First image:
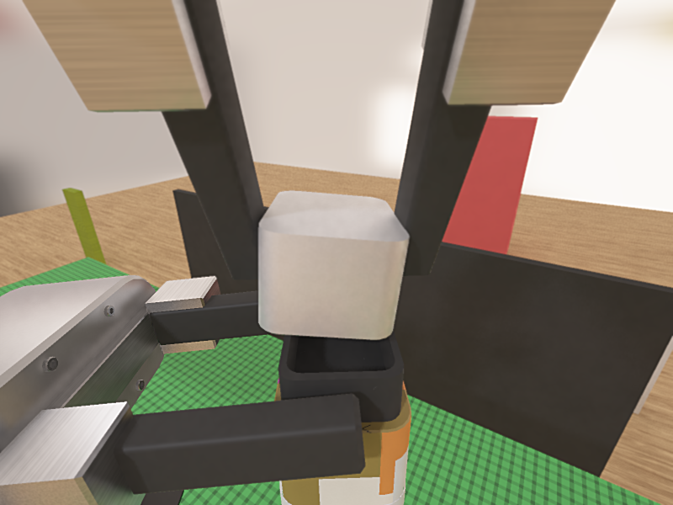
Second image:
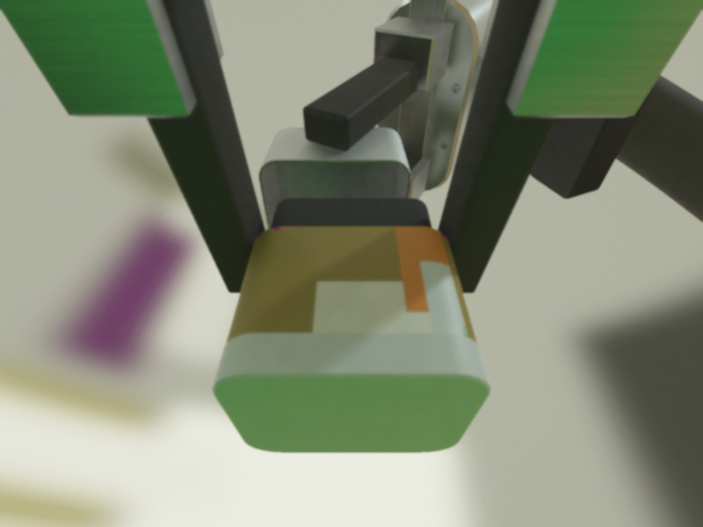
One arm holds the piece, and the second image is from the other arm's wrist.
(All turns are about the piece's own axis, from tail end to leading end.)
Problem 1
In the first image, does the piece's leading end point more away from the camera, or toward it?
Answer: Away
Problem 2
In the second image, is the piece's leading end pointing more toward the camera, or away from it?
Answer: Toward
